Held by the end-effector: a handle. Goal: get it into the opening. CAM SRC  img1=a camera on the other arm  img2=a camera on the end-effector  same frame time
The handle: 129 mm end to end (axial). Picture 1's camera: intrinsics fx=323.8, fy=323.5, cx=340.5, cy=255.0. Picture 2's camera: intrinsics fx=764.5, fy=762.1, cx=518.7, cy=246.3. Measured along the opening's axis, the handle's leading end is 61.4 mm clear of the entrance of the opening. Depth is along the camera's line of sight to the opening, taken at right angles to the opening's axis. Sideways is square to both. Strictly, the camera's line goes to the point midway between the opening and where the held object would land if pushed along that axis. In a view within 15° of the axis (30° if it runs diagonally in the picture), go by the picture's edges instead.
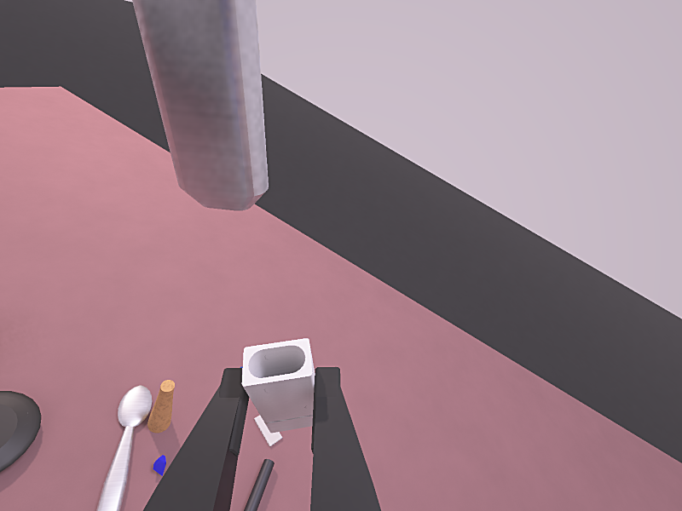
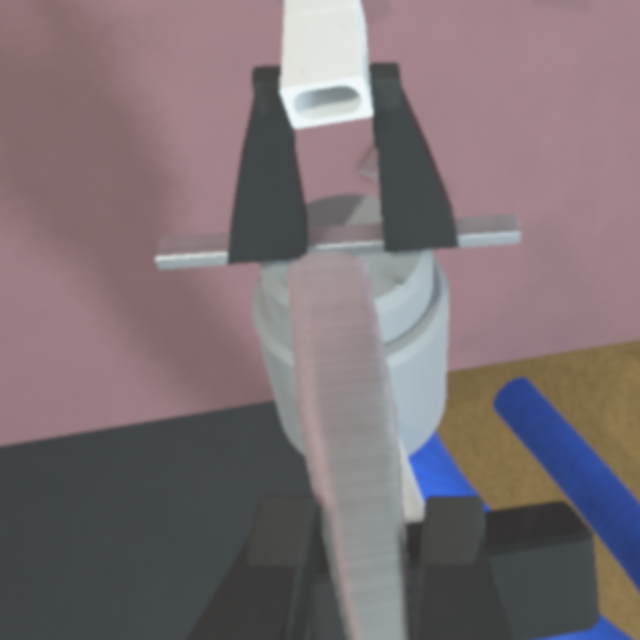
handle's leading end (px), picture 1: (227, 203)
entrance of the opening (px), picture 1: (277, 361)
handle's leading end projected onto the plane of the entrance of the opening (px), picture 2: (323, 92)
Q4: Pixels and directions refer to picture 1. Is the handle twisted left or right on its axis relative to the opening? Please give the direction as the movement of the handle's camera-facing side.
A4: left
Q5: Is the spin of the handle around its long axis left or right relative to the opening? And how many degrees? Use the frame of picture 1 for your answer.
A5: 14 degrees left
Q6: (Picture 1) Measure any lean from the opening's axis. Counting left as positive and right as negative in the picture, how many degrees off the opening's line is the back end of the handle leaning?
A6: -8°
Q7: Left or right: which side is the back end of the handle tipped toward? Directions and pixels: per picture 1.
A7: Right
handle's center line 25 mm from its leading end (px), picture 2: (337, 340)
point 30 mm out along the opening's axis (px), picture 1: (258, 308)
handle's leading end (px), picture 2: (326, 260)
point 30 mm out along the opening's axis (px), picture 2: (328, 175)
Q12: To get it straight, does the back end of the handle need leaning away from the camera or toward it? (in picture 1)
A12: Toward the camera
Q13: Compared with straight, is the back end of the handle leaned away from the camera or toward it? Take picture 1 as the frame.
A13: Away from the camera
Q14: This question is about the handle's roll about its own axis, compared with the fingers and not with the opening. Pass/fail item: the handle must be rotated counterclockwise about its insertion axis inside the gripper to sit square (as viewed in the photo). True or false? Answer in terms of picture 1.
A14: True
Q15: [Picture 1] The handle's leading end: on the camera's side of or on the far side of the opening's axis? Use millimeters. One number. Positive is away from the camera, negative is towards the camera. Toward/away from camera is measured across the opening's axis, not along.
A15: 3.5
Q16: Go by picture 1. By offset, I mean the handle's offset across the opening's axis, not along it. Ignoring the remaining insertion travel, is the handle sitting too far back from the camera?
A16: Yes.
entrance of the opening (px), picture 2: (327, 102)
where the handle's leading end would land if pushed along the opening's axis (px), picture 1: (276, 351)
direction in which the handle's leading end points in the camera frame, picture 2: [-0.28, -0.60, 0.75]
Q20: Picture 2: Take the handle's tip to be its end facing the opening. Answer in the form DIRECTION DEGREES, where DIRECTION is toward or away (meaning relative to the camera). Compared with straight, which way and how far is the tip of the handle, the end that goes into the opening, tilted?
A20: away 9
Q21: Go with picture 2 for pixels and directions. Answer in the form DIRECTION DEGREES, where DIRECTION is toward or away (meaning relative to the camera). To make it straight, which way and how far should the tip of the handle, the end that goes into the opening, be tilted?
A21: toward 9
